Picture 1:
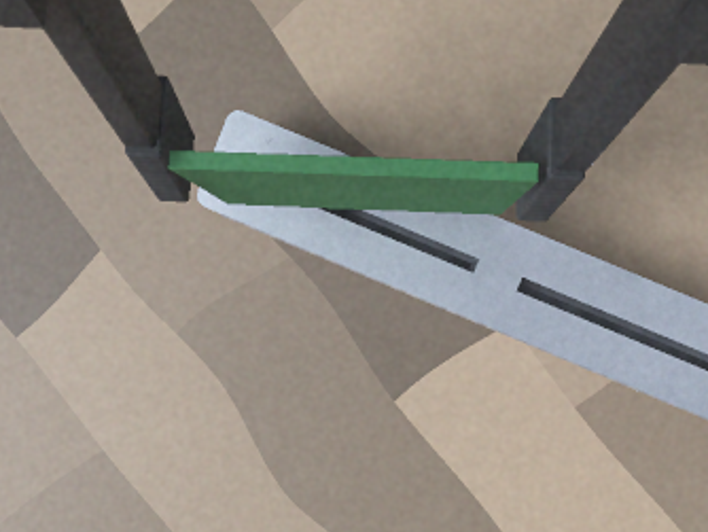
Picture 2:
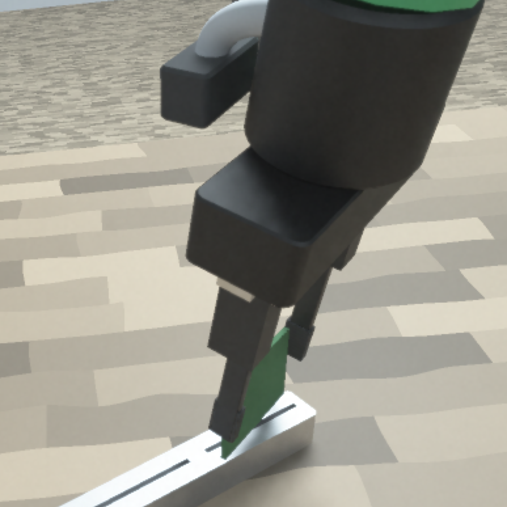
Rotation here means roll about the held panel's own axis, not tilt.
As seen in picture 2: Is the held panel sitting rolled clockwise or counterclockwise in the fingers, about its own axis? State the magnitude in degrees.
0 degrees
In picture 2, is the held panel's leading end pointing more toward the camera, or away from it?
away
